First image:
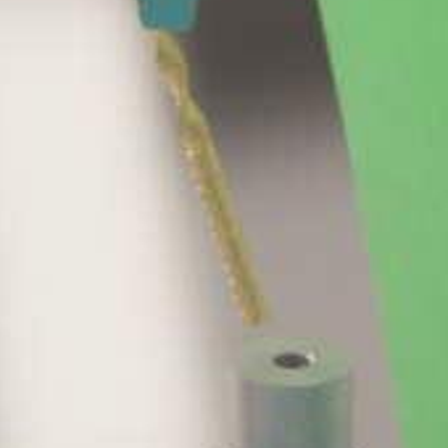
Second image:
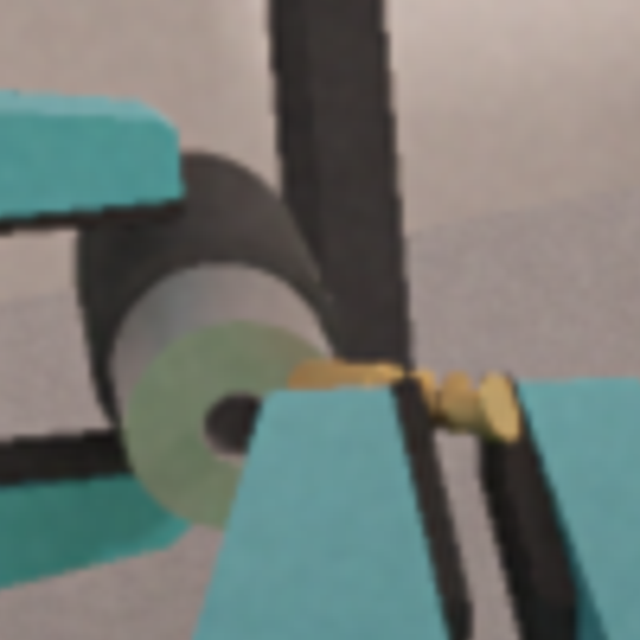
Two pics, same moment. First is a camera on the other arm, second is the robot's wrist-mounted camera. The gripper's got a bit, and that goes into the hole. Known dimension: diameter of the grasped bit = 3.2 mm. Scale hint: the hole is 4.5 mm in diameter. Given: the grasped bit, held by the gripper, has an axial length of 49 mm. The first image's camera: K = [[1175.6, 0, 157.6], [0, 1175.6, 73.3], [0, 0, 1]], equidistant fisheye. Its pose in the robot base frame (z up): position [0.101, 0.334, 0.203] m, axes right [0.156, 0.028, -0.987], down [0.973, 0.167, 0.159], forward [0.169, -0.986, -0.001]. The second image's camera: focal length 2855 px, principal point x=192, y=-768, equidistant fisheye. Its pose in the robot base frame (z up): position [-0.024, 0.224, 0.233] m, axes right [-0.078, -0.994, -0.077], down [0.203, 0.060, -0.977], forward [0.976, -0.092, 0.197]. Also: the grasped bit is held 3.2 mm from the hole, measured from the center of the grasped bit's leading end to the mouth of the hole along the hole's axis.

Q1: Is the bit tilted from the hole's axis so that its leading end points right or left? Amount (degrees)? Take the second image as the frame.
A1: Left, 8 degrees
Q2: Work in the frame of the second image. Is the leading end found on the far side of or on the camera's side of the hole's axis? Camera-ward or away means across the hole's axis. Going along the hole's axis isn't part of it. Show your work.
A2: The second image: leading end at x=312, y=386, hole at x=239, y=427
The first image: leading end at x=258, y=321, hole at x=292, y=359
Let g be the gap along the axis, d the offset away from the second image's camera, and s the offset to the right in the second image
s ≈ 5.3 mm
In the second image it looks -1.1 mm out along the axis: 0.35 g + 0.94 d - 0.04 s = -1.1
In the first image it looks 4.6 mm out along the axis: 0.92 g + 0.16 d + 0.37 s = 4.6
Solving: g = 3.2 mm, d = -2.2 mm
So: Camera's side
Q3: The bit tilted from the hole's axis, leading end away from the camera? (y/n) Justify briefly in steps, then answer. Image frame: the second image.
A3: Leading end at x=312, y=386
30 mm back along its center line: x=412, y=398
If it were straight, that would be at x=385, y=559
The difference has a component of 133.4 px towards the camera
At about 17.07 px/mm, that's 133.4 / 17.07 = 7.8 mm
Its back end leans asin(7.8 / 30) = 15° that way, so its leading end points away from the camera
So: Yes
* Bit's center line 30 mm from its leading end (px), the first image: x=177, y=82
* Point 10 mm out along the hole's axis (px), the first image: x=292, y=279
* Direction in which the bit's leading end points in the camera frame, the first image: [0.32, 0.94, 0.10]
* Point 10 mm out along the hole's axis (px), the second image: x=256, y=479
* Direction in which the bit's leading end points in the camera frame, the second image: [-0.13, 0.37, 0.92]
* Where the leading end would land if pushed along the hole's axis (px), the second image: x=306, y=370
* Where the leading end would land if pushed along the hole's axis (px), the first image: x=258, y=346
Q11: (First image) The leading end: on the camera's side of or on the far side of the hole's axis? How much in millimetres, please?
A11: Far side, 4.1 mm
